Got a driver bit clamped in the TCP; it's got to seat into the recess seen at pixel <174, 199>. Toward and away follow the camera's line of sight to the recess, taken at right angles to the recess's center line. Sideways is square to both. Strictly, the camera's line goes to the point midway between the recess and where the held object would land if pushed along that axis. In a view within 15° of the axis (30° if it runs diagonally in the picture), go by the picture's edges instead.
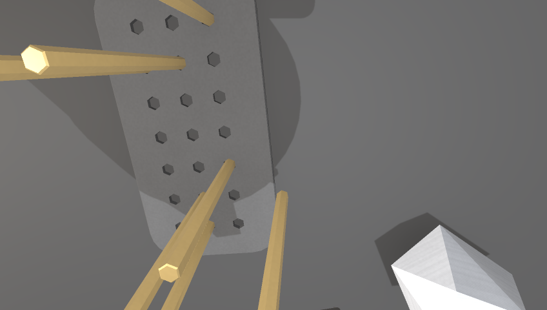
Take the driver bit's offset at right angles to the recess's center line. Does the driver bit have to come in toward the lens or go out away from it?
out
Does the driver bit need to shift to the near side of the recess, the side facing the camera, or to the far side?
far
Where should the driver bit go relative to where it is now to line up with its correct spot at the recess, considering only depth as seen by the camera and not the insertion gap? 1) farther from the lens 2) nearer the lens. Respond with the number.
1
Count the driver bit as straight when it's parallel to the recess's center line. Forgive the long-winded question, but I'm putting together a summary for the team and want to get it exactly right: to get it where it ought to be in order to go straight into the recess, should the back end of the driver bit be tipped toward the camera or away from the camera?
Toward
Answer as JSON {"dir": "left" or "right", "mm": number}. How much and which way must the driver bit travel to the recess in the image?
{"dir": "left", "mm": 31.1}
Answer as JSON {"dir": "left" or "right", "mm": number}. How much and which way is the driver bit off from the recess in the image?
{"dir": "right", "mm": 31.1}
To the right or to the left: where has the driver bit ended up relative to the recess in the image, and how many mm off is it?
To the right, 31.1 mm
